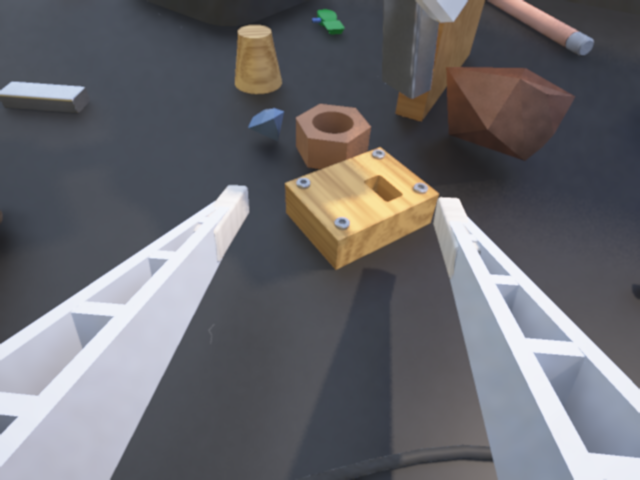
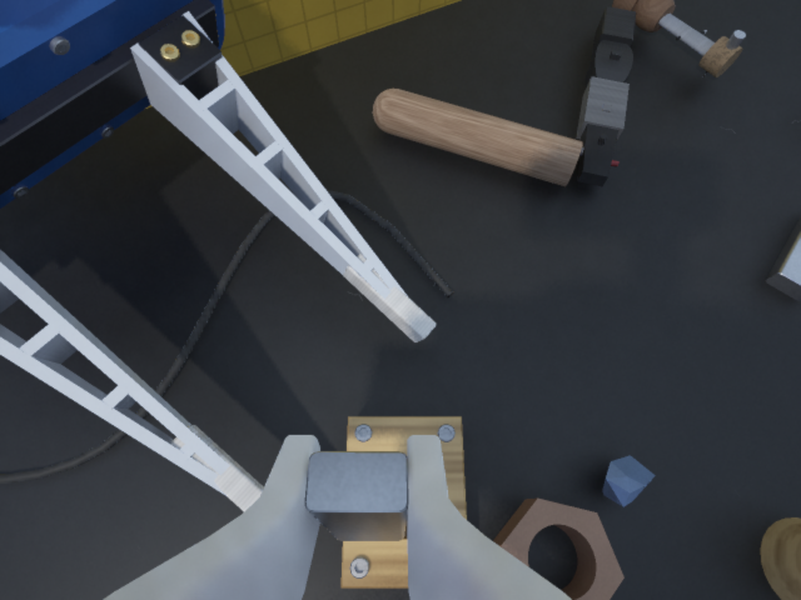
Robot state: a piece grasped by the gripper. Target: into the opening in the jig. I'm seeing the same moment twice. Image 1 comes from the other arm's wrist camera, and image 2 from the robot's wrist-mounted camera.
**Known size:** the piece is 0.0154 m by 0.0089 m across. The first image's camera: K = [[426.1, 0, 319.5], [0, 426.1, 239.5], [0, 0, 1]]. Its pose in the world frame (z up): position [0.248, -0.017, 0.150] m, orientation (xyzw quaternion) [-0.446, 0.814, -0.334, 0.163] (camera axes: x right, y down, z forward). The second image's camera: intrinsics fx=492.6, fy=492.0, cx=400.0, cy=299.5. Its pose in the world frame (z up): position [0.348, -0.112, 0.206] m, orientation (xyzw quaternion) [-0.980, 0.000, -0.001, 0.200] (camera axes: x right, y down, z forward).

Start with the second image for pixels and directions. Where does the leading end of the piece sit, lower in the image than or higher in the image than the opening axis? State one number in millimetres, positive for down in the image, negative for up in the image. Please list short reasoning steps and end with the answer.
Tip at (370, 519), opening at (389, 522)
Gap along the axis ≈ 46.1 mm
Pushed straight in, it lands at (378, 516)
Its miss has a component of 5.9 px up in the image
Scale that way ≈ 3.53 px/mm
Offset = 5.9 / 3.53 = 1.7 mm
Answer: -1.7

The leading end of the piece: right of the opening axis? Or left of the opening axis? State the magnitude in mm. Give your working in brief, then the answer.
Tip at (370, 519), opening at (389, 522)
Gap along the axis ≈ 46.1 mm
Pushed straight in, it lands at (378, 516)
Its miss has a component of 11.4 px left
Scale that way ≈ 3.23 px/mm
Offset = 11.4 / 3.23 = 3.5 mm
Answer: 3.5 mm left

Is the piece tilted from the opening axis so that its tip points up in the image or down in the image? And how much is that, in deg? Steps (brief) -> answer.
Tip at (370, 519)
30 mm back along its center line: (362, 495)
If it were straight, that would be at (360, 522)
The difference has a component of 27.3 px up in the image
At about 6.38 px/mm, that's 27.3 / 6.38 = 4.3 mm
Its rear end leans asin(4.3 / 30) = 8° that way, so its tip points down in the image
Answer: 8 degrees down

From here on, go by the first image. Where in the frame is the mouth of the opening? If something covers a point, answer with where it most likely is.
(383, 187)

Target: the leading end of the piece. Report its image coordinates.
(405, 84)

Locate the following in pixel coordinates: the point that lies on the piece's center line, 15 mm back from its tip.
(409, 38)

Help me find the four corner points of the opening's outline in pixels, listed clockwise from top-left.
(362, 181), (379, 174), (404, 194), (386, 202)

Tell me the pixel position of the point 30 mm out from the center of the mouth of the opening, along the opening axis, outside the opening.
(394, 122)

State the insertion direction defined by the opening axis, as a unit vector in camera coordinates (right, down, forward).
[-0.03, 0.69, 0.72]

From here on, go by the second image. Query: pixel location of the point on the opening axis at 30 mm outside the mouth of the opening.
(387, 525)

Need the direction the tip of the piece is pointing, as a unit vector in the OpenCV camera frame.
[-0.01, 0.52, 0.86]

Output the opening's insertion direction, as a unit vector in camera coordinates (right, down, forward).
[0.00, 0.39, 0.92]

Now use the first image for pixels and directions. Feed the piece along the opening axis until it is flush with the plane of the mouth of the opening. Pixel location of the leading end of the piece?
(385, 194)
